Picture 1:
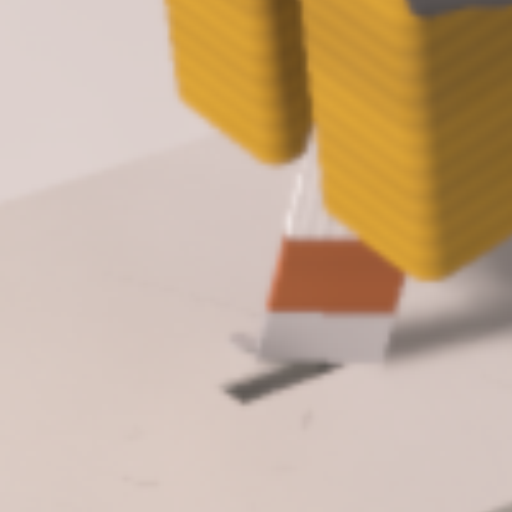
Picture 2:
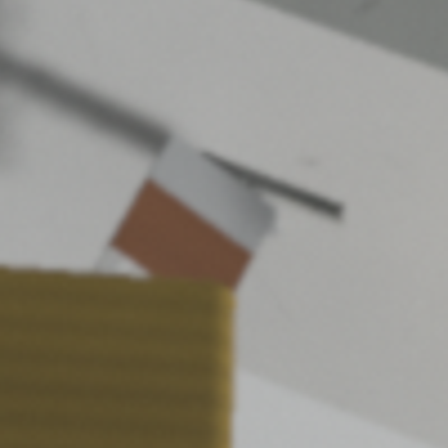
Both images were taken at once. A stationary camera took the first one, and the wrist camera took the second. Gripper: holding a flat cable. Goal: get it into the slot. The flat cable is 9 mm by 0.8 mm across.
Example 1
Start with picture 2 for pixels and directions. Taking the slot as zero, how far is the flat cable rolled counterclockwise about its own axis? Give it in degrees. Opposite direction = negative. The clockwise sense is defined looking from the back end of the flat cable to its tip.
-29.3
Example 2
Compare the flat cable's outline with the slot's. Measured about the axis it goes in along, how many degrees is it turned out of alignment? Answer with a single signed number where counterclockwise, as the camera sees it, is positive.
-29.3 degrees
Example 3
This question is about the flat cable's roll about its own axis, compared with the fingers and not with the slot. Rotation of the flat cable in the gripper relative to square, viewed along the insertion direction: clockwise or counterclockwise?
Clockwise
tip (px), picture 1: (317, 358)
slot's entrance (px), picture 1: (284, 375)
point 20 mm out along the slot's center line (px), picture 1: (352, 124)
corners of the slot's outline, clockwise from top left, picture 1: (222, 387), (325, 349), (345, 363), (243, 401)
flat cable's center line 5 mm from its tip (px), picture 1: (333, 298)
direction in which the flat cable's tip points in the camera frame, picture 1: [-0.09, 0.83, 0.54]
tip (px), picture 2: (223, 174)
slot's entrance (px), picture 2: (270, 188)
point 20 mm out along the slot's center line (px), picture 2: (145, 421)
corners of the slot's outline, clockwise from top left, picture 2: (203, 153), (340, 206), (338, 222), (203, 170)
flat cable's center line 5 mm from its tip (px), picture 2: (193, 229)
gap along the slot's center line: 0.2 mm
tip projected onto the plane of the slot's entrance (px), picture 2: (224, 172)
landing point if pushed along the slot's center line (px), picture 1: (317, 360)
